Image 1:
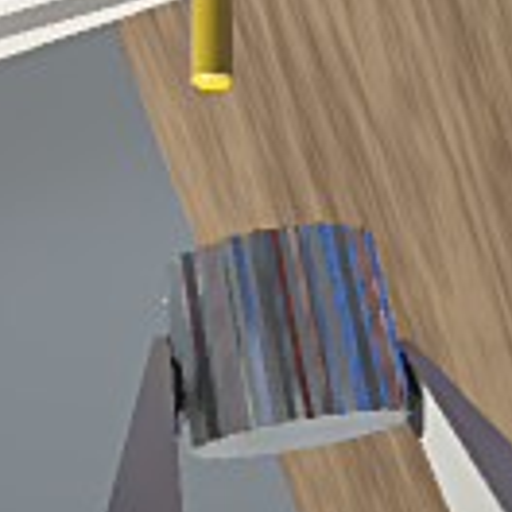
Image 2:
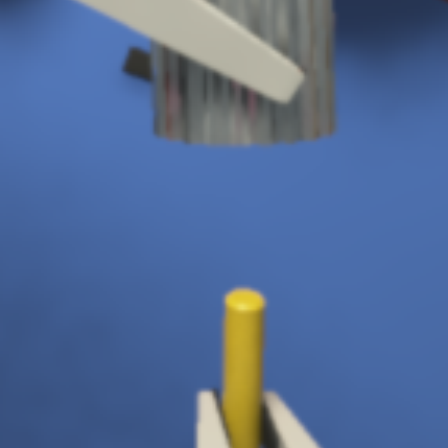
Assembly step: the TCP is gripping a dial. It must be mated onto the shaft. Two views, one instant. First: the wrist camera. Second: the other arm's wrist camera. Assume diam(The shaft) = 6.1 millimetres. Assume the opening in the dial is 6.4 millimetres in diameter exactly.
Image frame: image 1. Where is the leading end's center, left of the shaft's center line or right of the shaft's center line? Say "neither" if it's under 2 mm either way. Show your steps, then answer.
Leading end at x=267, y=257, shaft at x=212, y=83
Gap along the axis ≈ 24.1 mm
Pushed straight on, it lands at x=261, y=81
Its miss has a component of 48.8 px right
Scale that way ≈ 7.01 px/mm
Offset = 48.8 / 7.01 = 7.0 mm
Answer: right

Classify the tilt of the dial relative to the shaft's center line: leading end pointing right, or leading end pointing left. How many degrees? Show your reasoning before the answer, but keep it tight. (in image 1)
Leading end at x=267, y=257
20 mm back along its center line: x=298, y=419
If it were straight, that would be at x=272, y=423
The difference has a component of 25.1 px right
At about 8.08 px/mm, that's 25.1 / 8.08 = 3.1 mm
Its rear end leans asin(3.1 / 20) = 9° that way, so its leading end points left
Answer: left, 9°

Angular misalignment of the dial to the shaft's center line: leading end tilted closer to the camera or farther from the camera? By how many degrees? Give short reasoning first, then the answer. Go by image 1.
If it were straight, the dial would be seen about 79° from end-on
It's seen about 76° from end-on
Its rear end leans 79 - 76 = 3° closer to the camera, so its leading end points farther from the camera
Answer: farther, 3°

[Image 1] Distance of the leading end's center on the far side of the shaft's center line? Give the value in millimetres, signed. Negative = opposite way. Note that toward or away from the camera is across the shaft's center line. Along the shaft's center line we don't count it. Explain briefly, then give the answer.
Image 1: leading end at x=267, y=257, shaft at x=212, y=83
Image 2: leading end at x=244, y=131, shaft at x=245, y=297
Let g be the gap along the axis, d the offset away from image 1's camera, and s the offset to the right in image 1
s ≈ 7.0 mm
In image 1 it looks 22.6 mm out along the axis: 0.95 g + 0.32 d - 0.01 s = 22.6
In image 2 it looks -0.8 mm across the axis (right is positive): 1.0 d - 0.02 s = -0.8
Solving: g = 24.1 mm, d = -0.7 mm
Answer: -0.7

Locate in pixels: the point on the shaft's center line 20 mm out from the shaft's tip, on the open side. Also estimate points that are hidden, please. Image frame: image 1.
x=214, y=226

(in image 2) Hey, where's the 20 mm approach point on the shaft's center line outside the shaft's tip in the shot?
x=248, y=172

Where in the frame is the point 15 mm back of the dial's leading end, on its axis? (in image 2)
x=240, y=34

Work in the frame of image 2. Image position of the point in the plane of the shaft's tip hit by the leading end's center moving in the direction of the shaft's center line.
x=240, y=276

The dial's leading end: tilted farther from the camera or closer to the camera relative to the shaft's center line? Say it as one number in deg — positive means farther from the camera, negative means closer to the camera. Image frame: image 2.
-9
